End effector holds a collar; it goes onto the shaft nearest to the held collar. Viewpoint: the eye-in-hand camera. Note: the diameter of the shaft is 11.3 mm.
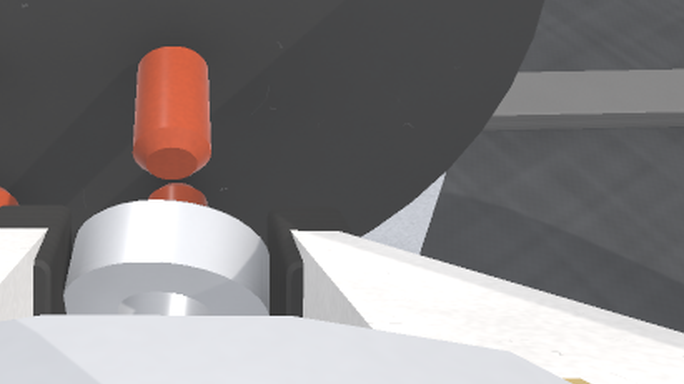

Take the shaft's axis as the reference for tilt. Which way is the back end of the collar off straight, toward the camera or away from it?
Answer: Away from the camera, by 2°.

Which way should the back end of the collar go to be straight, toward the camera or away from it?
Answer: Toward the camera, by 2°.

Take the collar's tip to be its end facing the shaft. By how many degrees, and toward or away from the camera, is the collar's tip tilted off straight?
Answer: 2 degrees, toward the camera.

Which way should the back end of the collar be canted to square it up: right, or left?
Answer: It should be canted right.

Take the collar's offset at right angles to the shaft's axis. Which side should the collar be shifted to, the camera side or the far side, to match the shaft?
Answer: The camera side, 5.0 mm.

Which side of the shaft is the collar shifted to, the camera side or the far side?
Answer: The far side, 5.0 mm.

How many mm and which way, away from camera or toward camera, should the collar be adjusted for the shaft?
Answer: 5.0 mm toward the camera.
